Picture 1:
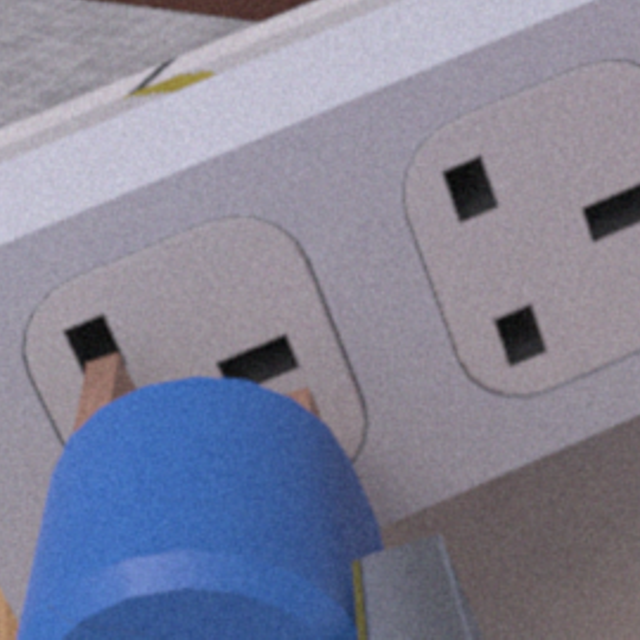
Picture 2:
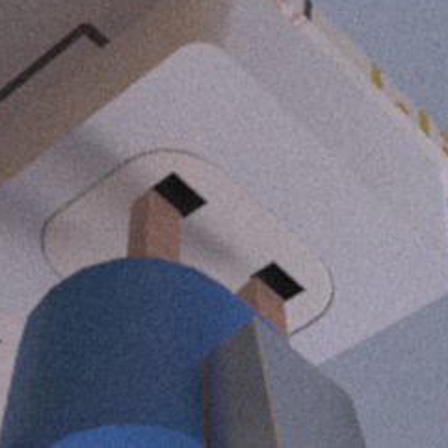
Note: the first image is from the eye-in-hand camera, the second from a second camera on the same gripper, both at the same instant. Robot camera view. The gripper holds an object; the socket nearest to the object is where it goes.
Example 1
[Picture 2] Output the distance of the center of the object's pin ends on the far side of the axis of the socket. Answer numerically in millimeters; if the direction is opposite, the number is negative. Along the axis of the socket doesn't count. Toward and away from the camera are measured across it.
-0.5
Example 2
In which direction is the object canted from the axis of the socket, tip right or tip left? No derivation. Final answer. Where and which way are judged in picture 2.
left
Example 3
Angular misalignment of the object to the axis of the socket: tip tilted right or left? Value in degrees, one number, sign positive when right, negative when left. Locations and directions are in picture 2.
-7
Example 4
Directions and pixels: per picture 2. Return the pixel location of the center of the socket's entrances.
(185, 268)
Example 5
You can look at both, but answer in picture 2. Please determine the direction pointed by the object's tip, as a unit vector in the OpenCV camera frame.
[0.00, -0.34, 0.94]
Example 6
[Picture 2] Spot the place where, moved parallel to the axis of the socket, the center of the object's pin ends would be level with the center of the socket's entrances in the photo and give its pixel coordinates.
(169, 262)
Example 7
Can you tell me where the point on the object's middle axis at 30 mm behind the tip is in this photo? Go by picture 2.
(159, 439)
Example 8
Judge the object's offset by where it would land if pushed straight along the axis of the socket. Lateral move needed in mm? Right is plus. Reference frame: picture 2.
2.5 mm
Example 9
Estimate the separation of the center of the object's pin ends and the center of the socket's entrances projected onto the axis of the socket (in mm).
5.5 mm
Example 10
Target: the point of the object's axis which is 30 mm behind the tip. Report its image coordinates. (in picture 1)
(215, 618)
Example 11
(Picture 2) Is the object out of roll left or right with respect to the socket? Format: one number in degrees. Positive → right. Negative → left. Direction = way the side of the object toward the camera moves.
-1
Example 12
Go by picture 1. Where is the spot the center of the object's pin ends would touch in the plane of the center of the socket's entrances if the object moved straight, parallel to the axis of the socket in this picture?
(216, 400)
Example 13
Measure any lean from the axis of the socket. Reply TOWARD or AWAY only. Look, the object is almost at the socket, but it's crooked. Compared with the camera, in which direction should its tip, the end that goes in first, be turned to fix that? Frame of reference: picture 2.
TOWARD
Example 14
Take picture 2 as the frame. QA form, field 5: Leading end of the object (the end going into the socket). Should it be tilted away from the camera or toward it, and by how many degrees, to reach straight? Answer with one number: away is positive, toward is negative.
-9°
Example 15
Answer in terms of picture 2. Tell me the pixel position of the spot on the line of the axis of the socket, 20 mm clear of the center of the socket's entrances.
(165, 369)
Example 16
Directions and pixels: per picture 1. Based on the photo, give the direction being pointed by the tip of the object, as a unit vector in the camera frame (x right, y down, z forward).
[0.00, -0.34, 0.94]
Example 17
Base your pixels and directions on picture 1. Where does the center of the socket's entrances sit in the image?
(201, 389)
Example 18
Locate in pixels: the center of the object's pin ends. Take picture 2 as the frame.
(164, 288)
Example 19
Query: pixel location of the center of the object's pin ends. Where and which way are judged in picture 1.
(223, 426)
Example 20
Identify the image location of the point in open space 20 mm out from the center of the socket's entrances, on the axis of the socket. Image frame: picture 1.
(226, 489)
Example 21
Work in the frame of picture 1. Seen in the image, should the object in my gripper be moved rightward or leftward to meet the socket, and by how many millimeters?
Leftward, 1.4 mm
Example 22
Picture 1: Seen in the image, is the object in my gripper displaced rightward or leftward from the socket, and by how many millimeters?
Rightward, 1.4 mm
